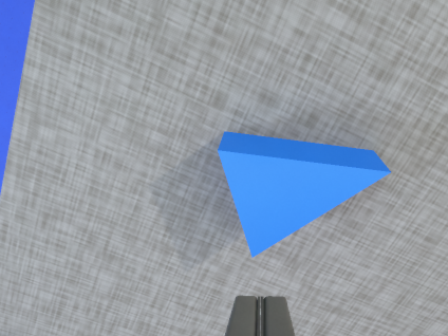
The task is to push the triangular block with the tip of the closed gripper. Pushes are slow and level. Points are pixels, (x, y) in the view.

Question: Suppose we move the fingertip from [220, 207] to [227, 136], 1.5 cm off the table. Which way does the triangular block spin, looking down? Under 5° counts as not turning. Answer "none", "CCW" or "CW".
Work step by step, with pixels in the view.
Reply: In the view, it goes mostly up.
The center of mass is at [284, 183].
The push's line passes left of the center of mass.
Pushing up, left of the center of mass, turns it clockwise.
Answer: CW
